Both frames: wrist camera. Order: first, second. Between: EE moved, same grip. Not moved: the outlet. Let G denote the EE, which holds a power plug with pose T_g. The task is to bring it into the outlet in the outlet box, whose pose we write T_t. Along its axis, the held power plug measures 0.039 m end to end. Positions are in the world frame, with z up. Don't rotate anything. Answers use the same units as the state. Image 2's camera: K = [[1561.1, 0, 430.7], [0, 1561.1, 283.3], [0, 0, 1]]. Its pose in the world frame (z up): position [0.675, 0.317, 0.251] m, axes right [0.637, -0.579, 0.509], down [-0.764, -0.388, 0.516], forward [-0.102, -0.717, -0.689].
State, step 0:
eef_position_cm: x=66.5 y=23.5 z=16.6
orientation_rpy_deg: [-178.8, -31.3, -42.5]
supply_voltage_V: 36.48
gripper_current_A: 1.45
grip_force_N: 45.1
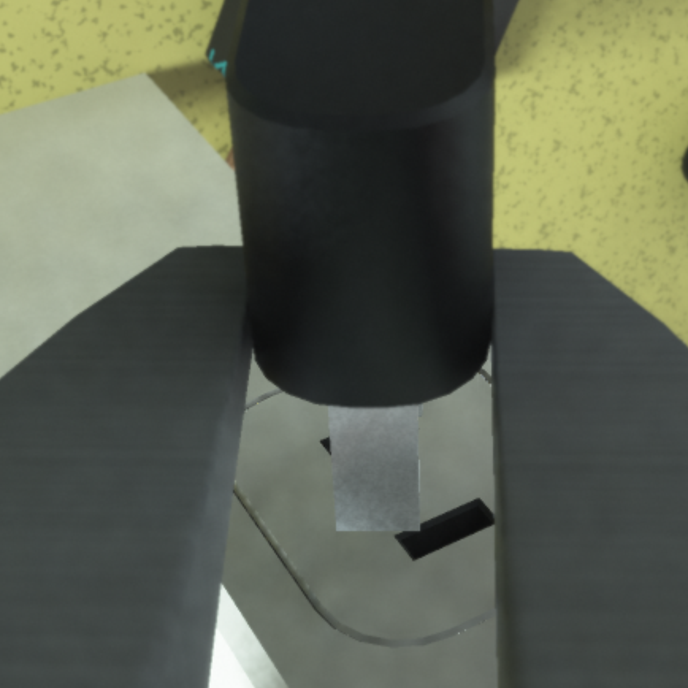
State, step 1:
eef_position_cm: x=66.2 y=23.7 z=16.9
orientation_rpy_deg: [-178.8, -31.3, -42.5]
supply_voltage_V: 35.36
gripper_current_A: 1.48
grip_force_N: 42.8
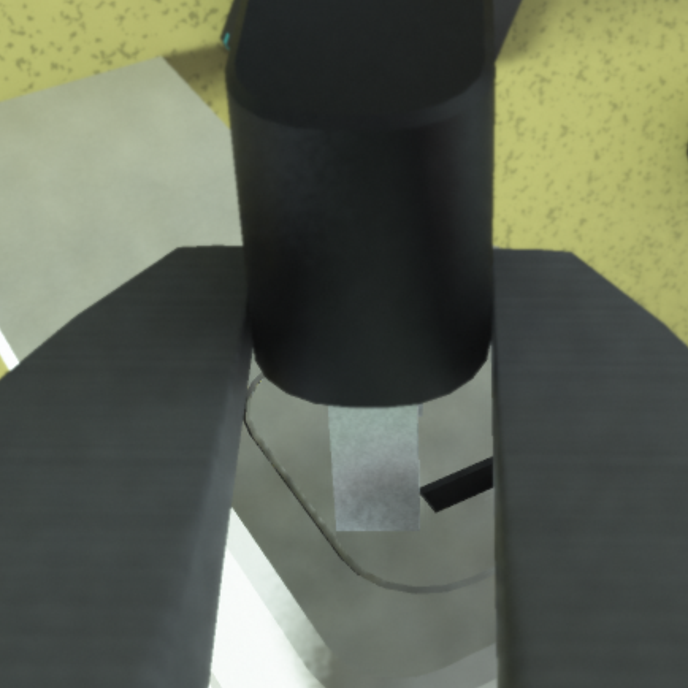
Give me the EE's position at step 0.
x=66.5 y=23.5 z=16.6
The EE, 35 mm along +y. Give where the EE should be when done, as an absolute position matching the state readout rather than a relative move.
x=66.2 y=27.2 z=16.9
